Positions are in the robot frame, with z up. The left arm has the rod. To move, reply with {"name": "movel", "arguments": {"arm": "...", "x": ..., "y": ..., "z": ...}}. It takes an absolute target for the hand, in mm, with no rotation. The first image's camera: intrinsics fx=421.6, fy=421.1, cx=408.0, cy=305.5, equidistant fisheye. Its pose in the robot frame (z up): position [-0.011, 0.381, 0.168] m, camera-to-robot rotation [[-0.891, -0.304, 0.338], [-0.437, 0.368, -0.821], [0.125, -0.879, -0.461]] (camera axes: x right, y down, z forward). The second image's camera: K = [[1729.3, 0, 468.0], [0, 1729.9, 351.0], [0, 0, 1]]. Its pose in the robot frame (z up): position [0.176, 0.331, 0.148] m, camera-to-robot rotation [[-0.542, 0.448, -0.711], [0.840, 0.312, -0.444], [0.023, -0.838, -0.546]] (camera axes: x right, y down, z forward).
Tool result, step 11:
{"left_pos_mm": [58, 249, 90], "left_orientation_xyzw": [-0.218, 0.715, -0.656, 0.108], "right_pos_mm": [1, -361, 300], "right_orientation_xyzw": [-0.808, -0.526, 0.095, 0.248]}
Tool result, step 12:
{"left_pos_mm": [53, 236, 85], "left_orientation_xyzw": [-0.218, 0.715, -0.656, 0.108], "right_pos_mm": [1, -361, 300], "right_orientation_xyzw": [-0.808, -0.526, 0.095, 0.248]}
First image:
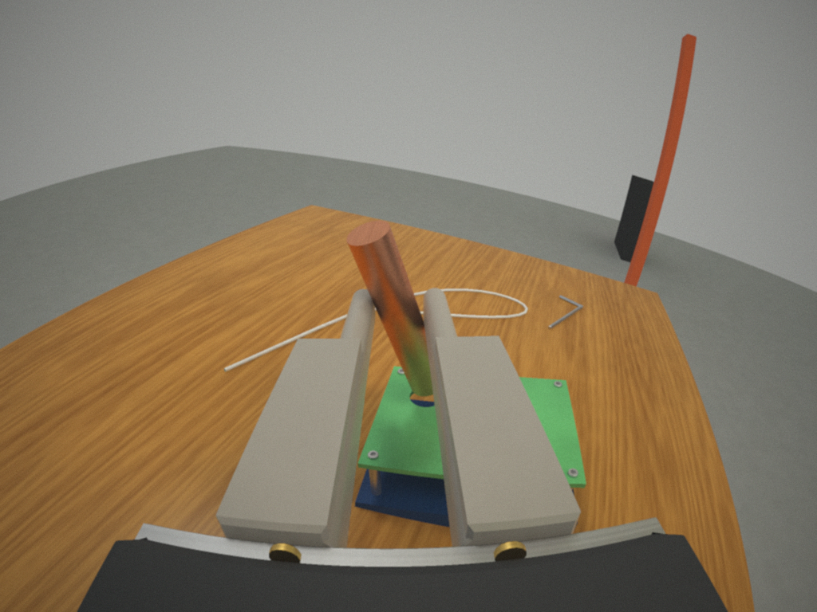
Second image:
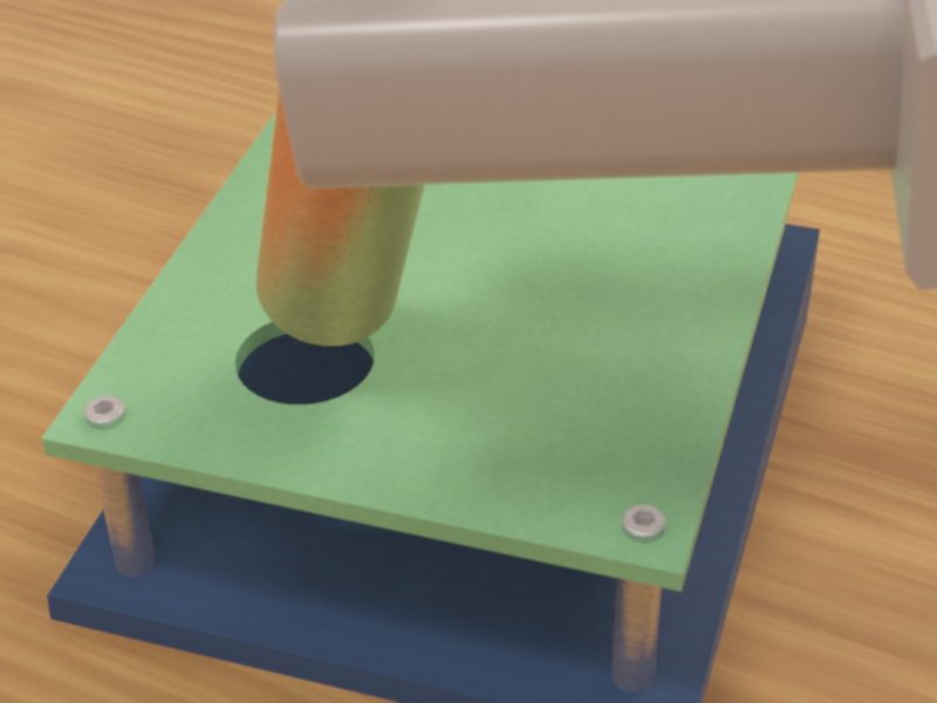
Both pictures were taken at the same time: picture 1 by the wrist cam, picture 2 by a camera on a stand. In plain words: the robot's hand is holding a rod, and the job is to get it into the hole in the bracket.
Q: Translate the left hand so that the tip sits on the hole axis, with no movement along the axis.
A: {"name": "movel", "arguments": {"arm": "left", "x": 55, "y": 233, "z": 85}}
